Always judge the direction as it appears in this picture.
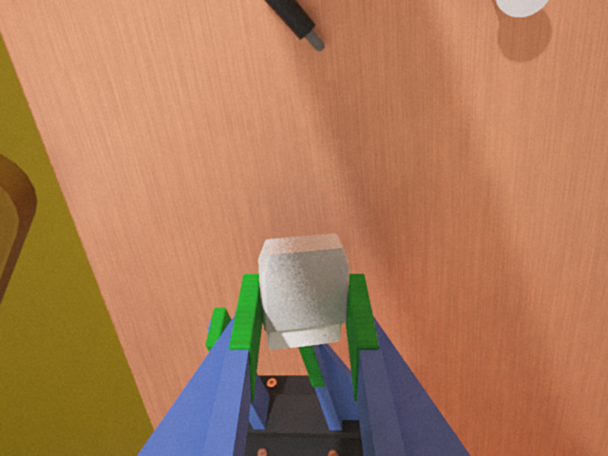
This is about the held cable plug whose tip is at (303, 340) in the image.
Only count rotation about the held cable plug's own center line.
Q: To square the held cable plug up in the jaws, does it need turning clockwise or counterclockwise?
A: clockwise
